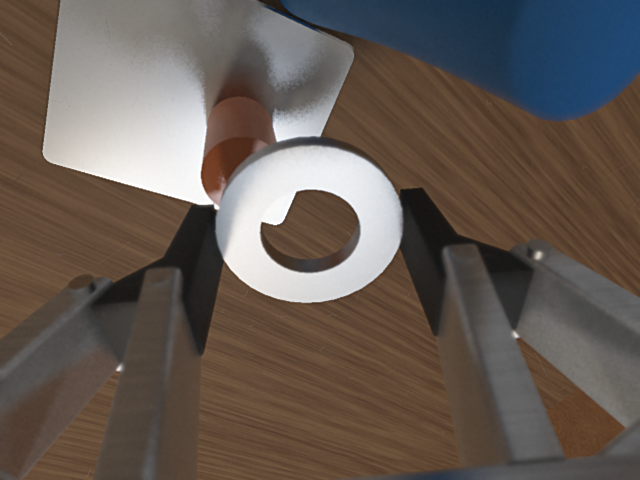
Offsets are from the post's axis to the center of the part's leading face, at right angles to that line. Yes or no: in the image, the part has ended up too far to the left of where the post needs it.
No
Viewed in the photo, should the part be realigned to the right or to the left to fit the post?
Left
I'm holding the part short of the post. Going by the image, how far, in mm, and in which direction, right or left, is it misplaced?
16.4 mm, right
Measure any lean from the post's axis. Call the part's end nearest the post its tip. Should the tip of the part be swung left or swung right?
It should be swung left.
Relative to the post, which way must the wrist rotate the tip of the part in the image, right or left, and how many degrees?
Left, 6.9 degrees
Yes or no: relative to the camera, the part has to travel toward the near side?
Yes
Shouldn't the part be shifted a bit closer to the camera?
Yes
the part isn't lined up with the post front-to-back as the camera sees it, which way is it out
back, away from the camera
